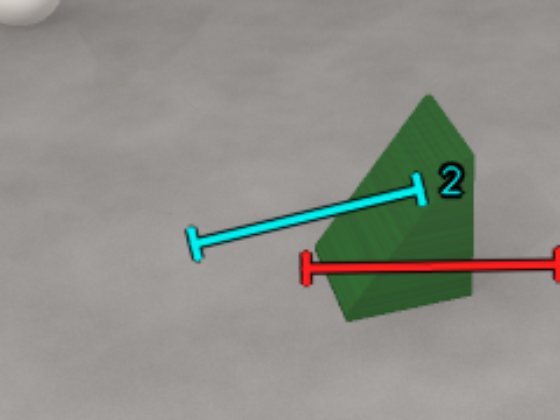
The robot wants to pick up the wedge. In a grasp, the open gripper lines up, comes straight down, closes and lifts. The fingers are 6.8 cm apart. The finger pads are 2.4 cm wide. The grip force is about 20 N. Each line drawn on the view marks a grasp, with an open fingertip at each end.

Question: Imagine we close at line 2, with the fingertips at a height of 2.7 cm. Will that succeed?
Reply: No
